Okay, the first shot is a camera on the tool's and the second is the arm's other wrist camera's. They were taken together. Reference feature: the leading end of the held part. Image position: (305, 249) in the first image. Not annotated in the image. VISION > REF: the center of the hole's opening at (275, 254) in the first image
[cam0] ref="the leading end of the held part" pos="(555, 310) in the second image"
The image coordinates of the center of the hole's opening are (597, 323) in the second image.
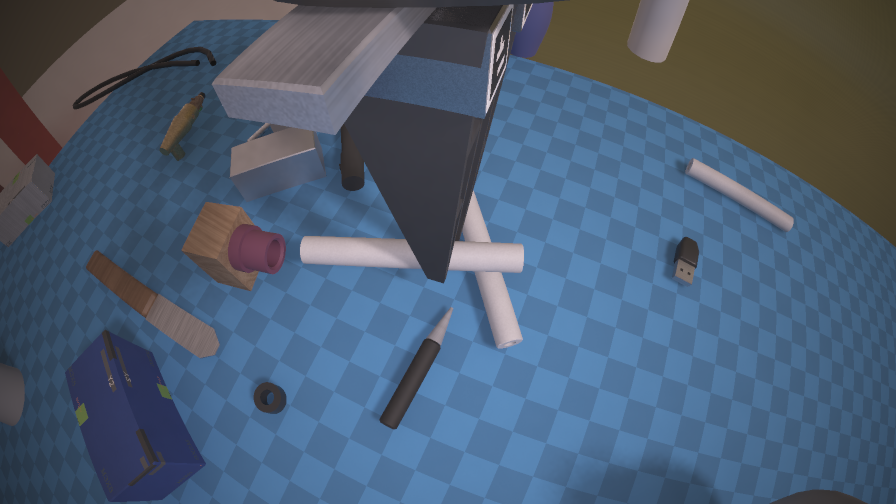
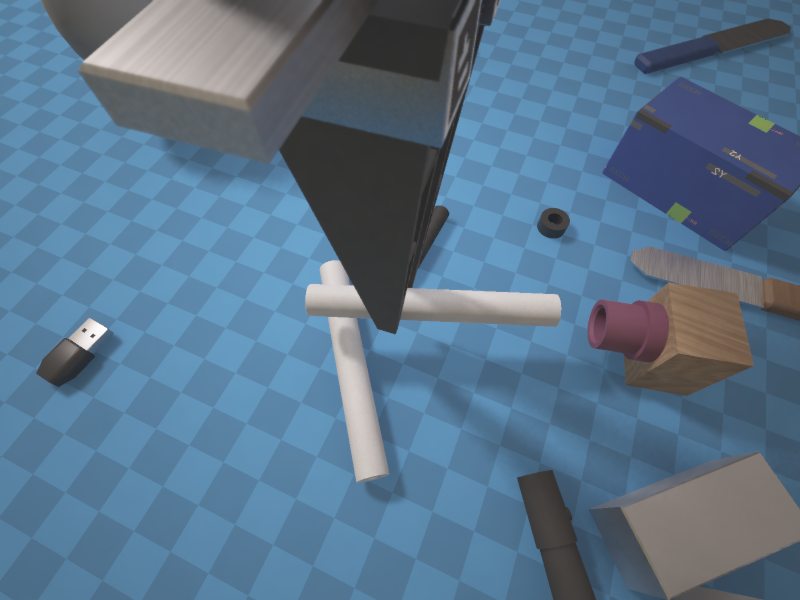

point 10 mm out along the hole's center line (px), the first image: (292, 257)
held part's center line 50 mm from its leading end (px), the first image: (414, 254)
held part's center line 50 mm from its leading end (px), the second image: (426, 305)
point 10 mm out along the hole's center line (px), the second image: (572, 319)
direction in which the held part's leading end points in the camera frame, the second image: [1.00, 0.04, -0.02]
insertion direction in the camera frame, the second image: [0.98, 0.16, -0.09]
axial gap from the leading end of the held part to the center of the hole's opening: 19 mm
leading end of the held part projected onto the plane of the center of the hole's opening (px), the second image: (606, 318)
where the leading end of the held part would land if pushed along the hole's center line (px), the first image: (270, 243)

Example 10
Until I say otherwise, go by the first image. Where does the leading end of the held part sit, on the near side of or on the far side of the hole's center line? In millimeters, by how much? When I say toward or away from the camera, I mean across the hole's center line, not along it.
near side, 7 mm

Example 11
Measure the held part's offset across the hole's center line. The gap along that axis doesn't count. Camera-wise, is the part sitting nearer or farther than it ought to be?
nearer

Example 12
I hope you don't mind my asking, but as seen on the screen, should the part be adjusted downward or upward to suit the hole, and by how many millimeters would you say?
Downward, 5 mm

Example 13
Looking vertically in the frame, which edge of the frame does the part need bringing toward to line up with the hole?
The bottom edge

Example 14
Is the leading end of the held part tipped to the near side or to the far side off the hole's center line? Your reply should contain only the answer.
near side

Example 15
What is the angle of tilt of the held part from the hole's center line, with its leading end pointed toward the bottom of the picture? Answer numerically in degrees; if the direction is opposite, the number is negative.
+7

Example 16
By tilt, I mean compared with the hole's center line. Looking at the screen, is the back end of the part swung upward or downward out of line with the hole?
upward
